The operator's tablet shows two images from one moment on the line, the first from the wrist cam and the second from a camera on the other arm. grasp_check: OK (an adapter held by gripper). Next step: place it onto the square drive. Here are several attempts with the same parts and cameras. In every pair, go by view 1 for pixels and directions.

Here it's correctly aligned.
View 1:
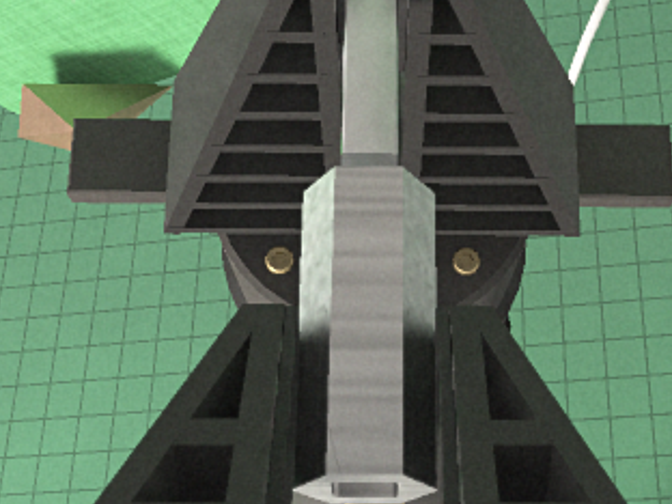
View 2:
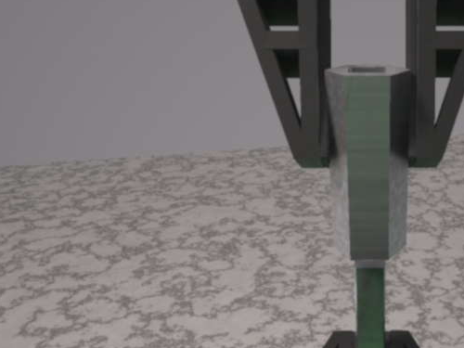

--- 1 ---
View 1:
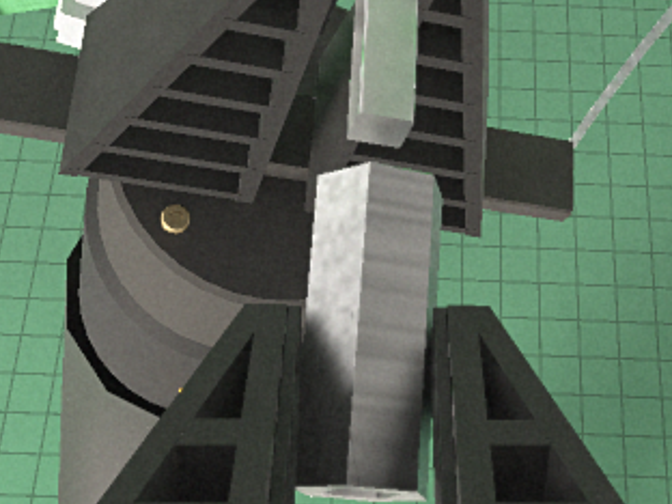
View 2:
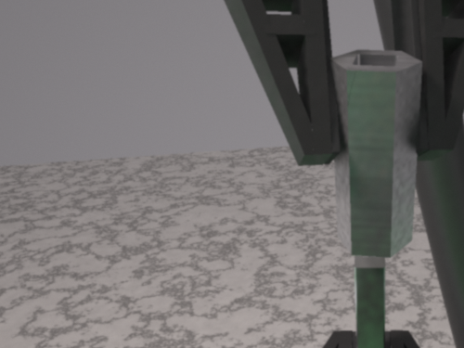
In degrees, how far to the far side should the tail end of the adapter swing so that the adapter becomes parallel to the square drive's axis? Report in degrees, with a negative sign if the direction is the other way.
-7
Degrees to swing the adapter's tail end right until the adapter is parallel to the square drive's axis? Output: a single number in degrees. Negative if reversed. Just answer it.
1
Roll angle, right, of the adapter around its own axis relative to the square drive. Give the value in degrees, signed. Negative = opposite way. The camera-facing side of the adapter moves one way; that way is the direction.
6
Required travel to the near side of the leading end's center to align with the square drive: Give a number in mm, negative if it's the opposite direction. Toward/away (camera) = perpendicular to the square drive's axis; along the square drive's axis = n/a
2
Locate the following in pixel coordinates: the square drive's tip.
x=379, y=130
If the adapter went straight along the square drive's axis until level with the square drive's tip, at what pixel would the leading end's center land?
x=383, y=140

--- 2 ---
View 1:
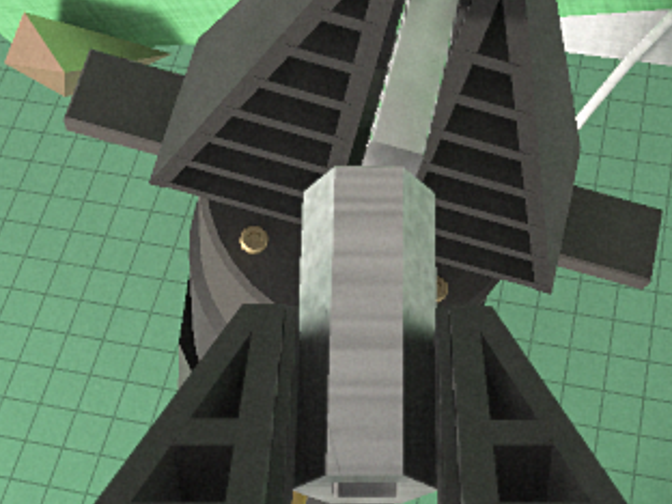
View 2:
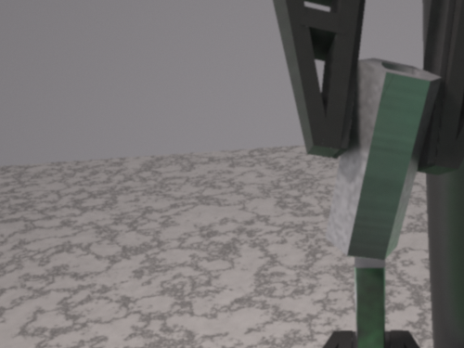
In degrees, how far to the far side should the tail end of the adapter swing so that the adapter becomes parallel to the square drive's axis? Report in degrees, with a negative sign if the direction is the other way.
-1
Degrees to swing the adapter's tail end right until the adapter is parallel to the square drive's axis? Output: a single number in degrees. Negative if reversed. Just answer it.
-12
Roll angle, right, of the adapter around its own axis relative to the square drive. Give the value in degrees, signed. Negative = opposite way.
-9
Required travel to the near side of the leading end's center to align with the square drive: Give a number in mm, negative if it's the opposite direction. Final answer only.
1
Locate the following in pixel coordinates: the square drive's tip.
x=392, y=160
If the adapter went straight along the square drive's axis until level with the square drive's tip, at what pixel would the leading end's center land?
x=377, y=159

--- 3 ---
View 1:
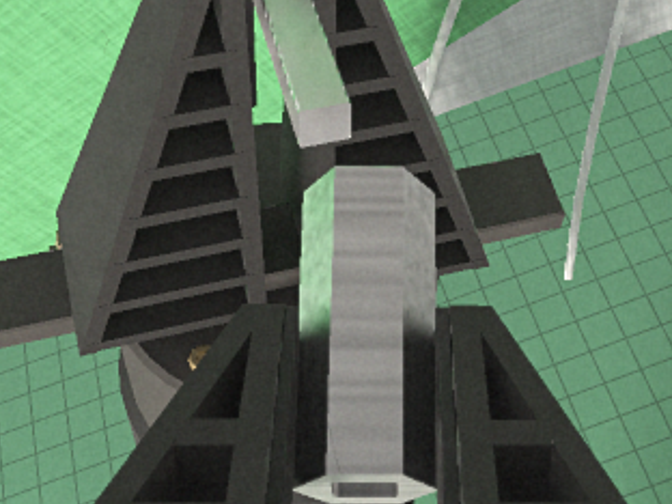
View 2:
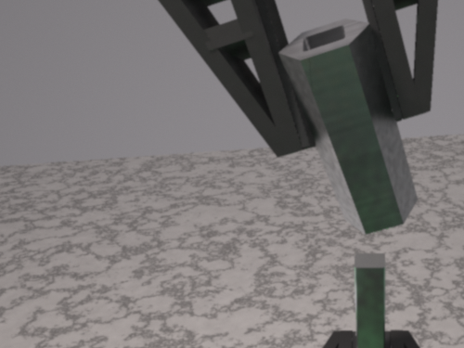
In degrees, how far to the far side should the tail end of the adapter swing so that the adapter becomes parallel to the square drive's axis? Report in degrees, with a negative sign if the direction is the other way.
-10
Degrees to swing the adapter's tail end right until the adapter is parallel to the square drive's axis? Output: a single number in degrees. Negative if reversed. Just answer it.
18
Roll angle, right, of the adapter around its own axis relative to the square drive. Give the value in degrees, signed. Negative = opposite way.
-3
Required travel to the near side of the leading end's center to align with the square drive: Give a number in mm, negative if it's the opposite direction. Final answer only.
1
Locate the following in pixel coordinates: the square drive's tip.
x=324, y=125
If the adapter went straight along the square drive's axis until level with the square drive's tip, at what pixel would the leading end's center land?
x=344, y=121

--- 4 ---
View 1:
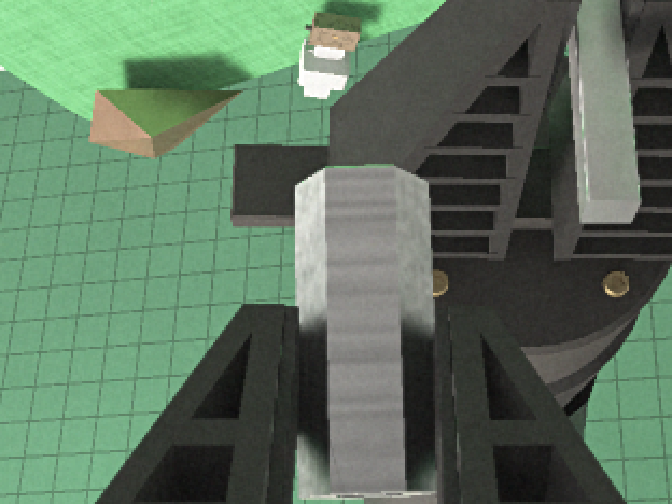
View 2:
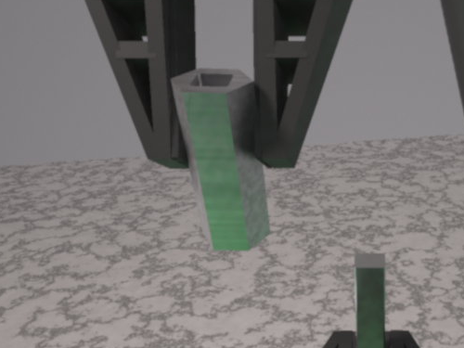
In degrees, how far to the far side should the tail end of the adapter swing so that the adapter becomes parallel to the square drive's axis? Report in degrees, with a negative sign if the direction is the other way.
-10
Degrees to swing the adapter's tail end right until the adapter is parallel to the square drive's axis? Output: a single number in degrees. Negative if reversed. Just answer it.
-1
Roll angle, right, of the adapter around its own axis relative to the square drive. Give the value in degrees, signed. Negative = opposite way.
-1
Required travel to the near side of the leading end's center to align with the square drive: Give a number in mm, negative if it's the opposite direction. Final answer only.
-13
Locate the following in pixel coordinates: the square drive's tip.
x=609, y=212
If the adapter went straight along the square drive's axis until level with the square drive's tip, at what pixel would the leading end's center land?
x=361, y=171

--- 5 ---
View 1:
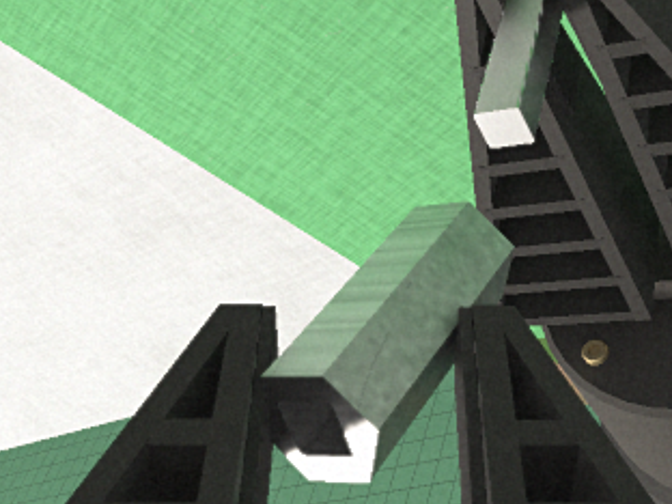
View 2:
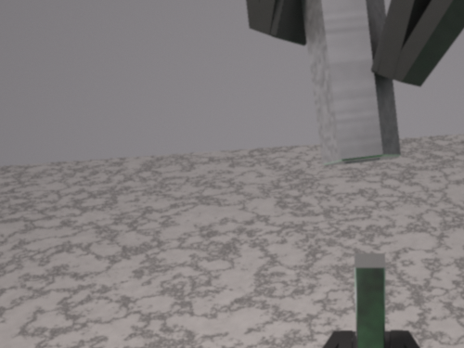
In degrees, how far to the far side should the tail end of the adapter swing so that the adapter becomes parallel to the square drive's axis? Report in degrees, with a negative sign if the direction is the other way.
14
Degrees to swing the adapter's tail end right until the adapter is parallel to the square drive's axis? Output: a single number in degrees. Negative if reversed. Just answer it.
16
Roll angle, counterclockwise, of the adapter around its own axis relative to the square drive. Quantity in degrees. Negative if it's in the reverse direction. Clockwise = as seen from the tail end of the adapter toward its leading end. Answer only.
3
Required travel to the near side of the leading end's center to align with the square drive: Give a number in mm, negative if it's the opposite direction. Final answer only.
0
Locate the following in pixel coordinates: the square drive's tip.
x=503, y=128
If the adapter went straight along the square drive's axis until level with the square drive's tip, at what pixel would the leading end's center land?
x=492, y=125
